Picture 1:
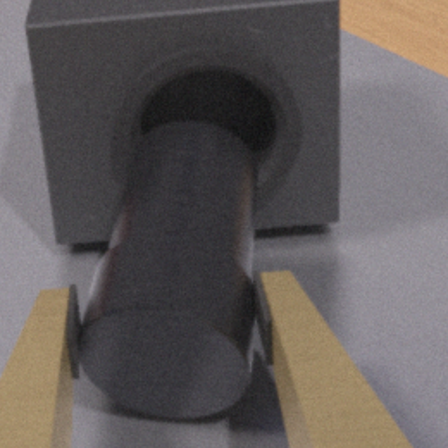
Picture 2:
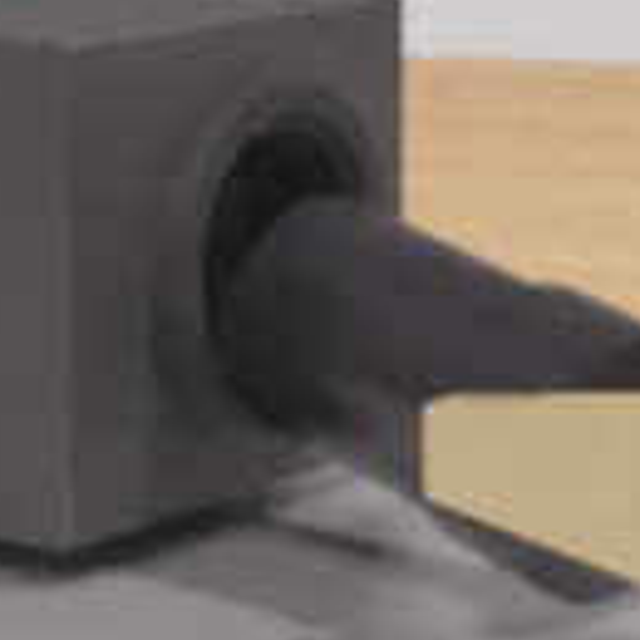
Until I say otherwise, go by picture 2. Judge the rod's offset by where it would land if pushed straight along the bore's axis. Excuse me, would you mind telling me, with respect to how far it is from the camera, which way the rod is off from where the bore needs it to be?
Too near the camera

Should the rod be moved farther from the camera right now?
Yes

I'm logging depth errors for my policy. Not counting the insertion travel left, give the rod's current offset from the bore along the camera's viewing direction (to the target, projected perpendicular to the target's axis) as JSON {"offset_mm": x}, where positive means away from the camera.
{"offset_mm": -3}

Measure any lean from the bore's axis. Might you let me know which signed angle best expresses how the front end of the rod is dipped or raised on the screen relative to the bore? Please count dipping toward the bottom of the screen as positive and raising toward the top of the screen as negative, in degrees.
-14°

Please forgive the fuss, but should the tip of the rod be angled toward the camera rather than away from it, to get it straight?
Yes

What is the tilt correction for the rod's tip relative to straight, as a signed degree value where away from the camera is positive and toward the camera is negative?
-9°

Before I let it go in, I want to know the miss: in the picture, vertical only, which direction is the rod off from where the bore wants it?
Down

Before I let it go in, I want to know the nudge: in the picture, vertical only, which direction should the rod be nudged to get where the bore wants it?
Up
